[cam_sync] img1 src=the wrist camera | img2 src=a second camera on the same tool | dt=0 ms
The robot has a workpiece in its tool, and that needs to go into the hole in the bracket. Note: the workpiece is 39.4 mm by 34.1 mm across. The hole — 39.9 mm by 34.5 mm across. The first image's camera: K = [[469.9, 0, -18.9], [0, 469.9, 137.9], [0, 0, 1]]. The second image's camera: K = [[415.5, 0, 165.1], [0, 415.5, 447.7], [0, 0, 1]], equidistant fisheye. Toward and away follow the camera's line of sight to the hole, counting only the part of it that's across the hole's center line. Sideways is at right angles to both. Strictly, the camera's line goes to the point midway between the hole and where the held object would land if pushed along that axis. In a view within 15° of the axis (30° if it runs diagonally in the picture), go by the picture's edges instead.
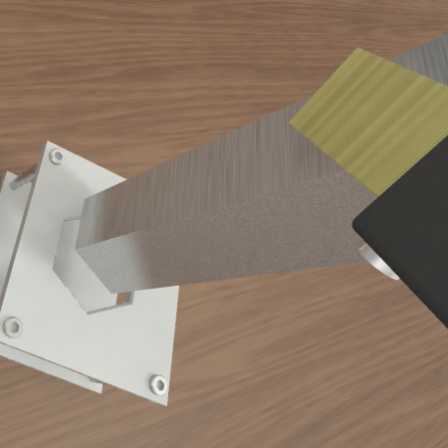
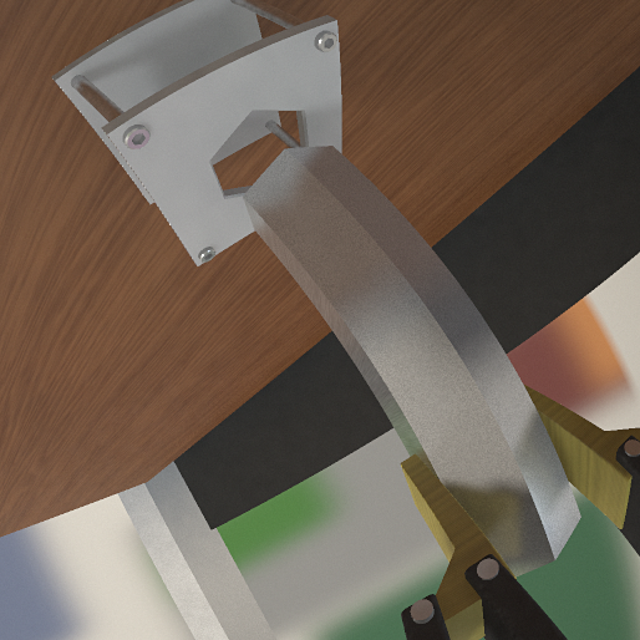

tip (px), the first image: (119, 240)
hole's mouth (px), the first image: (98, 260)
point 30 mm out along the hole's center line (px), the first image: (149, 248)
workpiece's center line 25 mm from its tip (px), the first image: (166, 227)
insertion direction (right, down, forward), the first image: [-0.36, 0.36, 0.86]
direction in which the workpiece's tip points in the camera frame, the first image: [-0.36, 0.36, 0.86]
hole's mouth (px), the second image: (263, 155)
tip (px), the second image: (292, 188)
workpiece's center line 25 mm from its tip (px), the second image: (341, 242)
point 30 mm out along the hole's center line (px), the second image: (322, 214)
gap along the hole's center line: 13 mm
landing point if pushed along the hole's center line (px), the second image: (268, 164)
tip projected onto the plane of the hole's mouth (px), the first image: (98, 246)
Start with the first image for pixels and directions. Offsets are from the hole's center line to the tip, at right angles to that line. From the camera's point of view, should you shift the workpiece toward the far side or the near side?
The near side
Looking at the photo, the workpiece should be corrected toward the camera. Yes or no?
Yes
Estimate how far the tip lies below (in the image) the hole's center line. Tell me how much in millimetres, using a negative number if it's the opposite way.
-5
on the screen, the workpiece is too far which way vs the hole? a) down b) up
b
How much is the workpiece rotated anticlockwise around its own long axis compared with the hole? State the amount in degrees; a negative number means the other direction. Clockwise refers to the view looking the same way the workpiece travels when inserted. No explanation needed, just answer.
1.3
